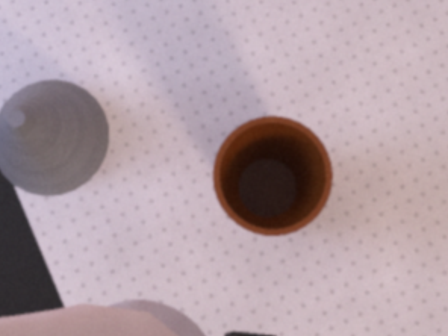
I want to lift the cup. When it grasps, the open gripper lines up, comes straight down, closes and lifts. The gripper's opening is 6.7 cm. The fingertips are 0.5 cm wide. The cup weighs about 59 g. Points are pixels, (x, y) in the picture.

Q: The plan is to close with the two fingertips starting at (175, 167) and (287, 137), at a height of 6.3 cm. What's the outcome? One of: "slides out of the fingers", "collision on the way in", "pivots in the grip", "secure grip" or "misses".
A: collision on the way in
